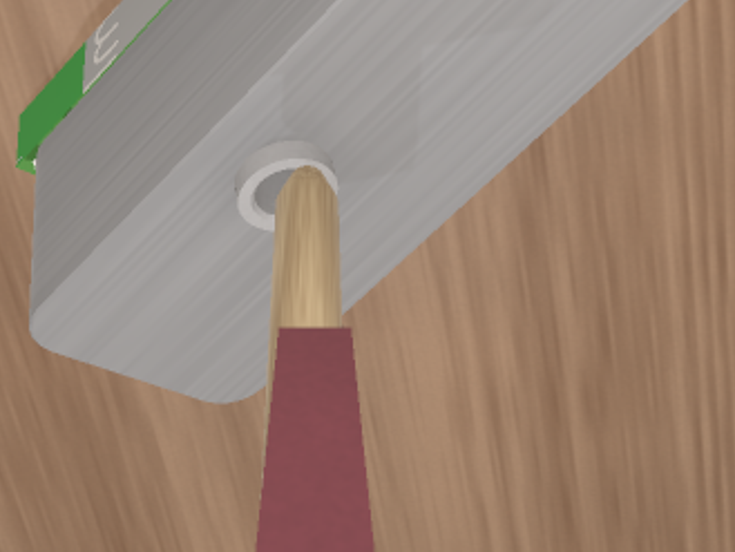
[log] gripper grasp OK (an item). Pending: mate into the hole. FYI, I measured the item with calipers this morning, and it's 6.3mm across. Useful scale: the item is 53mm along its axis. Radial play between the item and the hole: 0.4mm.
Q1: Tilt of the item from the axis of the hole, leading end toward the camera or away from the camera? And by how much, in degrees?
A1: 11 degrees away

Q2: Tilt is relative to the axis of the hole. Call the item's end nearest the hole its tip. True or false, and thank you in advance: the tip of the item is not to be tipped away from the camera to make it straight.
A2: True

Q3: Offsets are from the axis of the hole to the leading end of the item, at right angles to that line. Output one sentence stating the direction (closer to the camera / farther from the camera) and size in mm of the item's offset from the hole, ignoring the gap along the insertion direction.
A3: The item is 5 mm closer to the camera.

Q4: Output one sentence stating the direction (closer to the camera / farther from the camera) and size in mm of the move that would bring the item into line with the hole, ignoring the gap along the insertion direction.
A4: Move it 5 mm farther from the camera.

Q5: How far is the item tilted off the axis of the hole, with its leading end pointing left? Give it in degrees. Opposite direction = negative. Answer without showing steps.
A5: -10

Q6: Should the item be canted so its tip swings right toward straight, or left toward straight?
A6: Left
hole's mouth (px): (288,195)
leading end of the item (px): (307,179)
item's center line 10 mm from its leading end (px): (306,251)
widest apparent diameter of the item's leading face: 34 px
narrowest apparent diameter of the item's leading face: 28 px
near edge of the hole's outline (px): (282,173)
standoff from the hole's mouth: 3 mm
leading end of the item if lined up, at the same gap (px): (293,218)
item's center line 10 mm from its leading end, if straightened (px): (327,262)
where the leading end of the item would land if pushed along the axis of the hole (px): (301,156)
